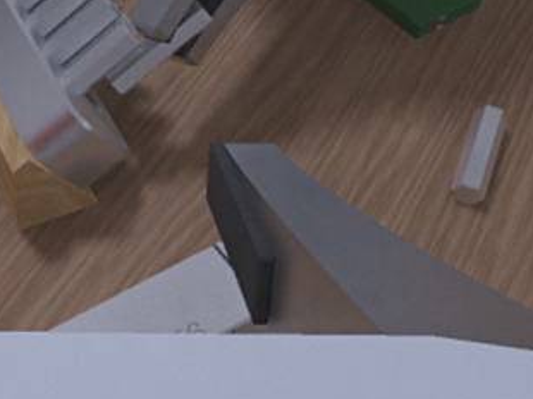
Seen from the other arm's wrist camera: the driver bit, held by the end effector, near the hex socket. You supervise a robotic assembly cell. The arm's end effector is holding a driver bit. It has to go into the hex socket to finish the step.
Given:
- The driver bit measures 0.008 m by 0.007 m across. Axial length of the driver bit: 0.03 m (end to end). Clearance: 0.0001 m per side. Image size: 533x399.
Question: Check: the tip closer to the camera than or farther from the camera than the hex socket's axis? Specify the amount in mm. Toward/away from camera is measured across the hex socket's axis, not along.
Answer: Hard to tell from this view: probably between 8.0 mm closer and 3.0 mm farther. A closer look or another angle would help.
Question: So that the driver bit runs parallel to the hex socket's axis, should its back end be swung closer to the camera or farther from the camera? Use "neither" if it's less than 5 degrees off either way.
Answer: neither
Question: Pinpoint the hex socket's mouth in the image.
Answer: [92, 101]
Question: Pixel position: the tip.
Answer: [113, 84]
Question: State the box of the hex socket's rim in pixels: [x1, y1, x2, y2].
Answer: [83, 90, 102, 112]
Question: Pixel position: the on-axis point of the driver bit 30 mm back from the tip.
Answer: [203, 9]
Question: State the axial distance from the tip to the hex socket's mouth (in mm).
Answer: 7.1 mm
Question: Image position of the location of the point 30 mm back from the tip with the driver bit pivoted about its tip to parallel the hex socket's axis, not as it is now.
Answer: [203, 9]
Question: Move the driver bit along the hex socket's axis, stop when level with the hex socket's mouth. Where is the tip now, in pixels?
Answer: [93, 101]
